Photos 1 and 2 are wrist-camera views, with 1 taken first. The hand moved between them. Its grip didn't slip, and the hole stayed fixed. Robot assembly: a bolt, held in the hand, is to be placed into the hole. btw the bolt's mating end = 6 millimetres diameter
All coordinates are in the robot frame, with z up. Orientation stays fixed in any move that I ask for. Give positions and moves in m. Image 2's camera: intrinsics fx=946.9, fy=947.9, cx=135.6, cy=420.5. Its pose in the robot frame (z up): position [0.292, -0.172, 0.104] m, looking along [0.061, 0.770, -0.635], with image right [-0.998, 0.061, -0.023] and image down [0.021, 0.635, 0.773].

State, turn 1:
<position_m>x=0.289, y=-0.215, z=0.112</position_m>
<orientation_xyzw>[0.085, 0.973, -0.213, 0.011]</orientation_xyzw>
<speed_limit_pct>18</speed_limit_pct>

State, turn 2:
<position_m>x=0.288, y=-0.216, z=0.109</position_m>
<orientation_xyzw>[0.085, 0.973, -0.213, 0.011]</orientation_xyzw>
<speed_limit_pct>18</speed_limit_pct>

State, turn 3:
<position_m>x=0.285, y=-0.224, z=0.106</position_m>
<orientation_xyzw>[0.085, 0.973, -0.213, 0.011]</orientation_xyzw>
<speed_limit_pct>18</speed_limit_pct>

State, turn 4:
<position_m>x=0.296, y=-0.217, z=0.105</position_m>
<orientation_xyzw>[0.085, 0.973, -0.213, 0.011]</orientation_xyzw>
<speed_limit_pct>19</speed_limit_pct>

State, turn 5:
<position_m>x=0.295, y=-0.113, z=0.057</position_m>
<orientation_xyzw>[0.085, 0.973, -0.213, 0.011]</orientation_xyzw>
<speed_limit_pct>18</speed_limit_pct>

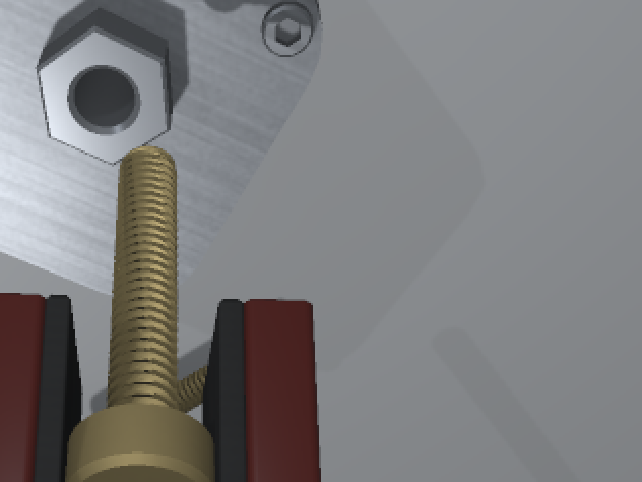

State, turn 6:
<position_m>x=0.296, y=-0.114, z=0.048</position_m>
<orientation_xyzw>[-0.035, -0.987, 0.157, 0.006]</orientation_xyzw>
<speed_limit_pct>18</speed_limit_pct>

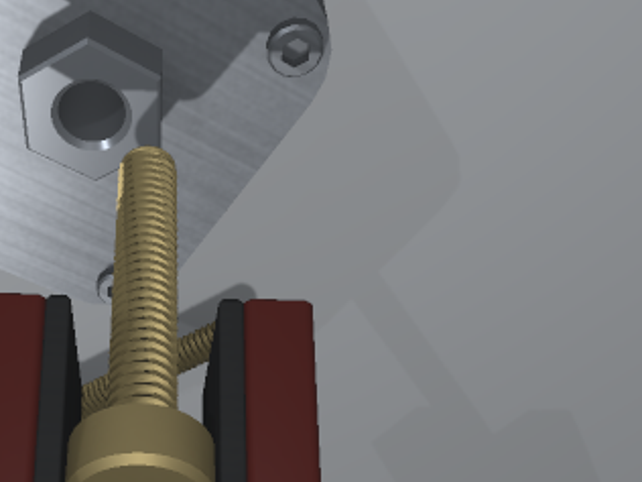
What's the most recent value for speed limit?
18%
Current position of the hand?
x=0.296, y=-0.114, z=0.048
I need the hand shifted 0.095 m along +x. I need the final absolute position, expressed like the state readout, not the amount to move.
x=0.391, y=-0.114, z=0.048
